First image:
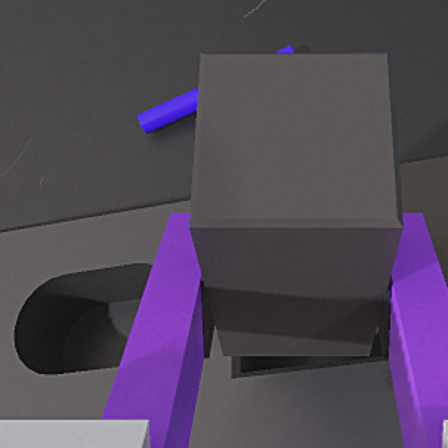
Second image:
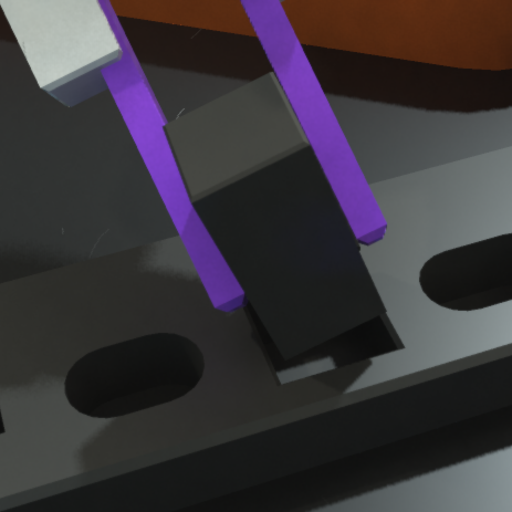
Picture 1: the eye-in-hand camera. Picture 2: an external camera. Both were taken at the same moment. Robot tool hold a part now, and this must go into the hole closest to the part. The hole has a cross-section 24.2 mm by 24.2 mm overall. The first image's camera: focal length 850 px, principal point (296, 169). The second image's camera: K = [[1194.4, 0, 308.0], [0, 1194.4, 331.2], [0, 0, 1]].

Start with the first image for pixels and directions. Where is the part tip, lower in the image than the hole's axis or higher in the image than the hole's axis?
Lower

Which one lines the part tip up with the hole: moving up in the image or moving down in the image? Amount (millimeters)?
Up, 1 mm

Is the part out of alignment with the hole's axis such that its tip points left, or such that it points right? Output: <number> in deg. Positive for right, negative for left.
-17

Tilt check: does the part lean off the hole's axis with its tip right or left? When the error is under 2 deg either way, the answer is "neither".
Left

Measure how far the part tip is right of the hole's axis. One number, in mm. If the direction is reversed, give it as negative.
-1

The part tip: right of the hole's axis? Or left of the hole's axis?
Left

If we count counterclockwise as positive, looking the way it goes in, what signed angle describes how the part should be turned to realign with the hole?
2°

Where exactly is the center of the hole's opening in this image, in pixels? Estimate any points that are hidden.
(308, 288)

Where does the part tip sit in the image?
(296, 288)

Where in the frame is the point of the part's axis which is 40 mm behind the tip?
(296, 164)

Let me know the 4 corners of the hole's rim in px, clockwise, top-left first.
(237, 230), (376, 208), (389, 353), (237, 371)

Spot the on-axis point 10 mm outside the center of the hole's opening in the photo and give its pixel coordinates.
(290, 265)

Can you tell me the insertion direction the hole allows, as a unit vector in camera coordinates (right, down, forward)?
[0.29, 0.46, 0.84]

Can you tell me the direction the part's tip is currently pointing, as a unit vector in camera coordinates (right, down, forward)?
[0.00, 0.48, 0.88]

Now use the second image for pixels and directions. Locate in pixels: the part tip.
(319, 300)

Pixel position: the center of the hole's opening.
(319, 320)

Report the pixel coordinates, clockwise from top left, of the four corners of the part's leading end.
(259, 288), (349, 244), (383, 312), (288, 358)

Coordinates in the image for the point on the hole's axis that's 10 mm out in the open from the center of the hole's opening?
(317, 285)

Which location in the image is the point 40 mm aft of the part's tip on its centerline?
(247, 161)

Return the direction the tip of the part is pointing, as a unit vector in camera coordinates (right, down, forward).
[0.32, 0.58, 0.75]

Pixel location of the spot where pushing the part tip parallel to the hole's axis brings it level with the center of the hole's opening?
(320, 314)

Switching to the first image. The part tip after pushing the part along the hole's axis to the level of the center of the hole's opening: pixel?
(303, 297)
